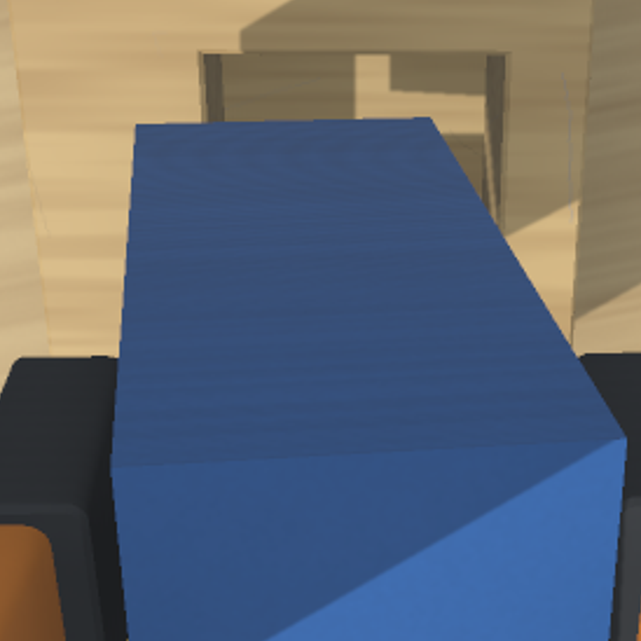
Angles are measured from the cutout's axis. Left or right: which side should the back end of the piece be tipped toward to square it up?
Left
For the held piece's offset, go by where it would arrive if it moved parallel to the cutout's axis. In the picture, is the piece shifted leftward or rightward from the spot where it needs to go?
It's shifted leftward.
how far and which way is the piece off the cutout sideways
8 mm left
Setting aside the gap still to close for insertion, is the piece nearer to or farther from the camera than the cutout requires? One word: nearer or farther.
farther
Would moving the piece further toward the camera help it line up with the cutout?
Yes
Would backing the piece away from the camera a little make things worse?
Yes
